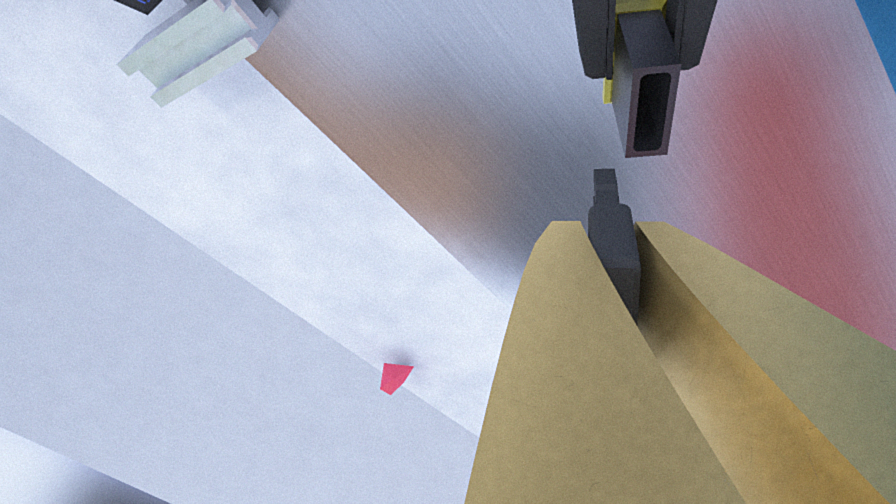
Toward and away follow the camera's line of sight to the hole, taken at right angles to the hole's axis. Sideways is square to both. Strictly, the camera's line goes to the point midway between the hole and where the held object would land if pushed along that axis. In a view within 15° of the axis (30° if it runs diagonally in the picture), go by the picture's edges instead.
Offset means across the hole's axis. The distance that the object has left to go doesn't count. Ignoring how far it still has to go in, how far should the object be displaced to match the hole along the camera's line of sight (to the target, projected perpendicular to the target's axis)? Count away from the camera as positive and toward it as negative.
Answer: -13.4 mm
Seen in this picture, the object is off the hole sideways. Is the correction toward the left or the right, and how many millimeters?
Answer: Toward the right, 12.7 mm
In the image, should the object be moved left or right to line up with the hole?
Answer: Right
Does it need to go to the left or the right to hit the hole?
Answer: right
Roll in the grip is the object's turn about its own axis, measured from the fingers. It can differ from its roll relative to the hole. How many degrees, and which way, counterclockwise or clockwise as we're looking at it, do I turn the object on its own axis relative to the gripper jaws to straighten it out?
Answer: 5 degrees clockwise
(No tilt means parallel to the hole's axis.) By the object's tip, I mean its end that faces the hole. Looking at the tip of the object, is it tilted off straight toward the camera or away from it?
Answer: Away
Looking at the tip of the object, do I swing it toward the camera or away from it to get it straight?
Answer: Toward
